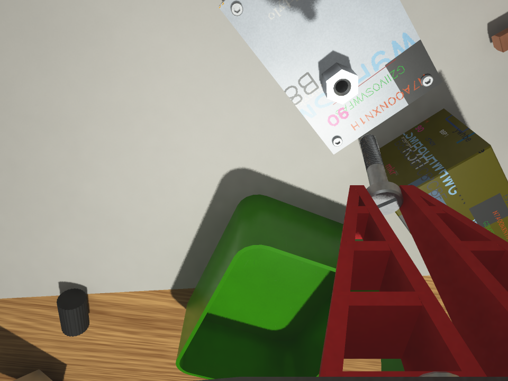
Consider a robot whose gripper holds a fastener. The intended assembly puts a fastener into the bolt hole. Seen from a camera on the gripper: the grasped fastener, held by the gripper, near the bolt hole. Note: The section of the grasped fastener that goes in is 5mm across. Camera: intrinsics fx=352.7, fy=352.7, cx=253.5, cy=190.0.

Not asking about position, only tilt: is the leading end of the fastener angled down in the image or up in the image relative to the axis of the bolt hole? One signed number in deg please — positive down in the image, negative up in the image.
-11
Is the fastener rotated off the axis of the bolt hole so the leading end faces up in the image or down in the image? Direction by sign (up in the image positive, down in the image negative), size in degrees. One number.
11
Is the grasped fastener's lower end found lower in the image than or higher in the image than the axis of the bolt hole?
lower
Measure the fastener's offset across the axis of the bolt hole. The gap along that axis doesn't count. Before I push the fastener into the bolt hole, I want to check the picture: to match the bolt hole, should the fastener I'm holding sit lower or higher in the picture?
higher
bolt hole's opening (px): (342, 87)
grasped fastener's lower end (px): (368, 140)
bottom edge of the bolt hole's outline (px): (341, 93)
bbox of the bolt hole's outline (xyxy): [336, 81, 348, 93]
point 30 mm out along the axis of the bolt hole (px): (359, 112)
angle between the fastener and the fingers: 12°
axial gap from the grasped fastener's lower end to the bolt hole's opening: 50 mm
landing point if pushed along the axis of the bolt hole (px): (336, 90)
